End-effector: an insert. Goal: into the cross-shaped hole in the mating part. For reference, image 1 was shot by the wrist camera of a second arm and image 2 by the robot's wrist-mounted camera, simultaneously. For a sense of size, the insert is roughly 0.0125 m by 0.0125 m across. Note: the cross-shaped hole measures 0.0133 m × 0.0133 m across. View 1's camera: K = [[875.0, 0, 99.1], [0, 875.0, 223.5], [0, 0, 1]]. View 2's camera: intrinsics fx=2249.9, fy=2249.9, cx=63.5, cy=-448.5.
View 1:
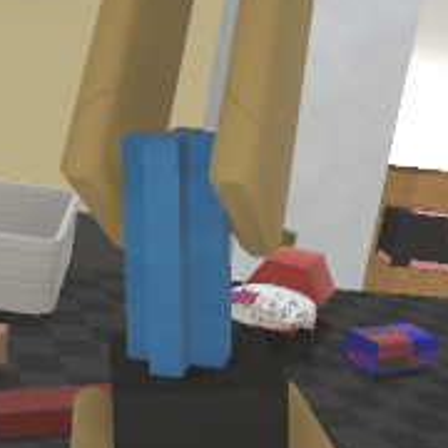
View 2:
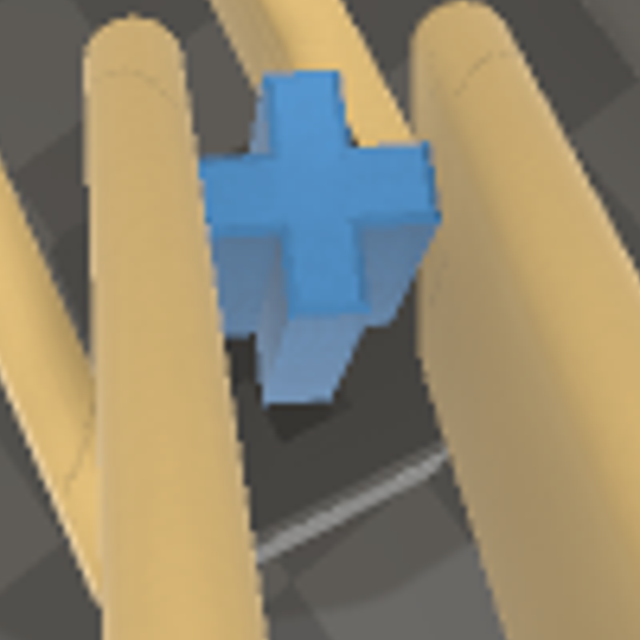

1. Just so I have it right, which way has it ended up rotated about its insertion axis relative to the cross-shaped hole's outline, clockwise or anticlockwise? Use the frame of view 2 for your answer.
Clockwise
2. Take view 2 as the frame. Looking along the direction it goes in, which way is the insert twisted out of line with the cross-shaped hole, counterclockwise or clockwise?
It's twisted 21° clockwise out of line.
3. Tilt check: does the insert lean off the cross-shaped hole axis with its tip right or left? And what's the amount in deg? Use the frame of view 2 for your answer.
0°
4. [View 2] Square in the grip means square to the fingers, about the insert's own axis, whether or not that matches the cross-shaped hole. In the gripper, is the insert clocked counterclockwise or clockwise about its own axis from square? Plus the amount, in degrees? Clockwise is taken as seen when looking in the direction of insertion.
counterclockwise, 1°
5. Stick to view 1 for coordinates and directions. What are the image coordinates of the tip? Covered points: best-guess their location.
(179, 359)
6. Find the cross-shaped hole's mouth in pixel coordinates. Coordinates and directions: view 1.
(191, 357)
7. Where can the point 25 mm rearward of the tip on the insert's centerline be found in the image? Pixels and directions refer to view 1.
(176, 166)
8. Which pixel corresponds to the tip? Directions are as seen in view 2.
(284, 298)
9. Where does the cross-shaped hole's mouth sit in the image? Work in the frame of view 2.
(266, 323)
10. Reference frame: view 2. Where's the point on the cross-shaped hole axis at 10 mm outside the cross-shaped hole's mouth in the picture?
(275, 291)
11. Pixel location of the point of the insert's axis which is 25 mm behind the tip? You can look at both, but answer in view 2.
(310, 206)
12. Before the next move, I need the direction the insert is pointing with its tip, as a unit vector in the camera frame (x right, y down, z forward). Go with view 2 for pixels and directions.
[0.03, 0.49, 0.87]
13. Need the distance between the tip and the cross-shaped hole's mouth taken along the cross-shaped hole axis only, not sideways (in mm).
0.2 mm
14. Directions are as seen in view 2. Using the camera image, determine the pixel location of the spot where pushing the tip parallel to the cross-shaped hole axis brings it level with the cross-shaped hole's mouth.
(284, 299)
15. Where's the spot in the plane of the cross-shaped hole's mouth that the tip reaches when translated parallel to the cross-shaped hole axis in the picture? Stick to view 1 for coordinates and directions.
(179, 360)
